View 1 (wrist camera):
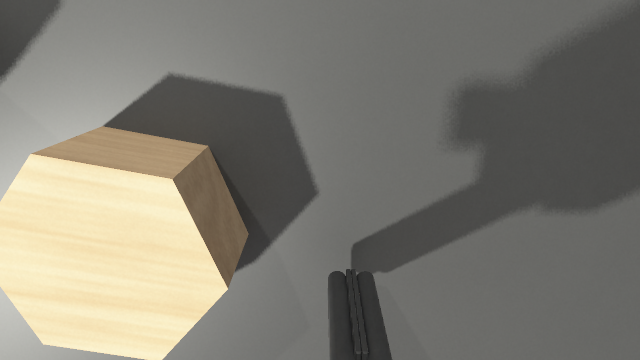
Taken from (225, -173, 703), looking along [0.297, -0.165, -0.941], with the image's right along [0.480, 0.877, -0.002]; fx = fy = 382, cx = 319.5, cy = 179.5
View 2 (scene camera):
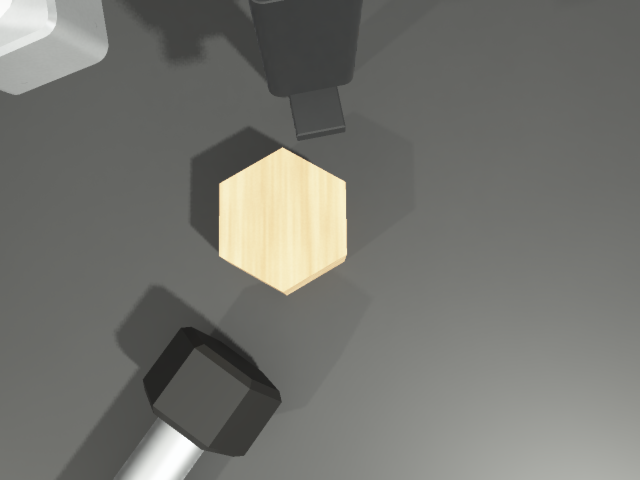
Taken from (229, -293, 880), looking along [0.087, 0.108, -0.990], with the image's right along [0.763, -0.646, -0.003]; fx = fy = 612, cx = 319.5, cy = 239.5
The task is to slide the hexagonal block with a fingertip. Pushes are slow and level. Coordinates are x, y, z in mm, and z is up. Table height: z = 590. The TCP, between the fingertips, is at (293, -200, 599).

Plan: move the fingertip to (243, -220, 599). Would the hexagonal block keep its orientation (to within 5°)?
No.
